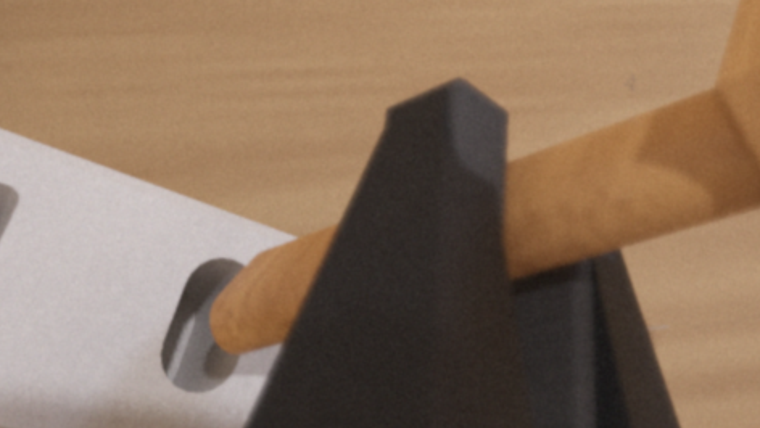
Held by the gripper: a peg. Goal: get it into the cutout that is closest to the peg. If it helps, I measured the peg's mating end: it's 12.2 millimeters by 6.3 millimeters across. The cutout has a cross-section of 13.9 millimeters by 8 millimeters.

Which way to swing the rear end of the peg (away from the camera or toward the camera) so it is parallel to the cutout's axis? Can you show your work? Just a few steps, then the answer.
Leading end at (255, 300)
50 mm back along its center line: (716, 150)
If it were straight, that would be at (570, 196)
The difference has a component of 184.6 px away from the camera
At about 10.84 px/mm, that's 184.6 / 10.84 = 17.0 mm
Its rear end leans asin(17.0 / 50) = 20° that way, so its leading end points toward the camera
Answer: toward

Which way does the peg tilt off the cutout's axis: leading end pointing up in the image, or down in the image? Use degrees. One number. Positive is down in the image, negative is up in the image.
0

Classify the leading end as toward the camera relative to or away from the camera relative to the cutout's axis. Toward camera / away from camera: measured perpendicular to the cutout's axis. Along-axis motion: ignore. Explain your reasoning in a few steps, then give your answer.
Leading end at (255, 300), cutout at (211, 323)
Gap along the axis ≈ 8.9 mm
Pushed straight in, it lands at (225, 310)
Its miss has a component of 16.3 px away from the camera
Scale that way ≈ 9.8 px/mm
Offset = 16.3 / 9.8 = 1.7 mm
Answer: away

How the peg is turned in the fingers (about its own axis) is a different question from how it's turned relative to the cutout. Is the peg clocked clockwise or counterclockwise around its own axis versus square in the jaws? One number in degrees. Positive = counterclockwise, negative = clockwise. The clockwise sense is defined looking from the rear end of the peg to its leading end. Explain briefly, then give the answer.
Across its leading end, its midline runs from (236, 275) to (273, 324)
Square in the fingers, that would run from (229, 289) to (280, 310)
So it's rolled about 30° clockwise
Answer: -30

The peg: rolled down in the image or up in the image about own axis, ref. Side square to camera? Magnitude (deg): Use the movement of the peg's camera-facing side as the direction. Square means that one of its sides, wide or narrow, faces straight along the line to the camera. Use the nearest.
down, 27°

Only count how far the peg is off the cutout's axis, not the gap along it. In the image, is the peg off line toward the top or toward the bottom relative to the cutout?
Toward the top

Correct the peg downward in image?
Yes

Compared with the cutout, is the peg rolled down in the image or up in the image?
up

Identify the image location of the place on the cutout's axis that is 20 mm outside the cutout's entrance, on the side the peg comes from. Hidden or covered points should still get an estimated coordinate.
(284, 300)

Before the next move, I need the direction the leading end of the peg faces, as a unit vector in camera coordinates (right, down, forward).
[-0.81, 0.34, 0.48]

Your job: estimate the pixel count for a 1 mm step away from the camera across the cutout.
9.9

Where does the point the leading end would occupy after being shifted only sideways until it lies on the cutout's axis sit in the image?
(241, 314)
